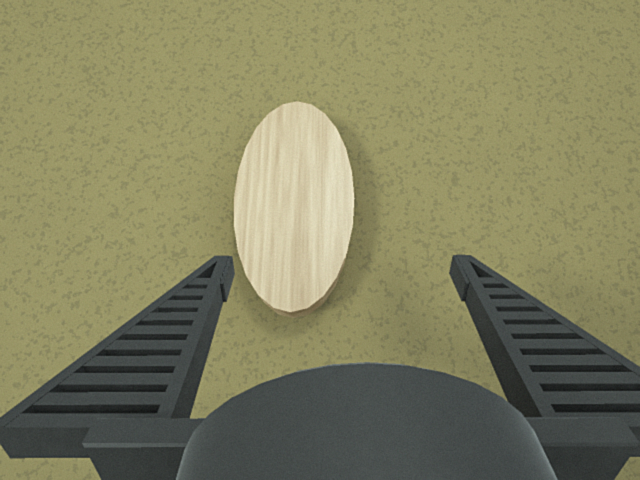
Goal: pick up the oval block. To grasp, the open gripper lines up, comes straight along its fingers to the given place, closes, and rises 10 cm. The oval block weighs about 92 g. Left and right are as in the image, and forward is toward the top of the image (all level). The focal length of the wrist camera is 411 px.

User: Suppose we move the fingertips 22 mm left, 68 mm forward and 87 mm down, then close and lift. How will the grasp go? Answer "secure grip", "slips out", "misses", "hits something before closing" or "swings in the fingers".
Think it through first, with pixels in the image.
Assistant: Open fingertips: (234, 190) and (359, 189)
Their height above the table: 10 mm
Way in: clear.
The fingers overlap it by 26 mm from their tips.
Width at the pads: 65 mm
Once gripped, the pads press on it head-on.
Weight: about 92 g
Center of mass: (295, 206)
The pads can hold that.
Answer: secure grip

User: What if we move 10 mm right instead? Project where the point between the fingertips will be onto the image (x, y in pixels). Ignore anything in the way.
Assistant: (370, 264)

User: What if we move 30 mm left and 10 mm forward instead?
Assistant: (254, 236)

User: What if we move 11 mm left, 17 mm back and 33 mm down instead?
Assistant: (311, 326)

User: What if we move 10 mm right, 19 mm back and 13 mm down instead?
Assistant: (369, 324)
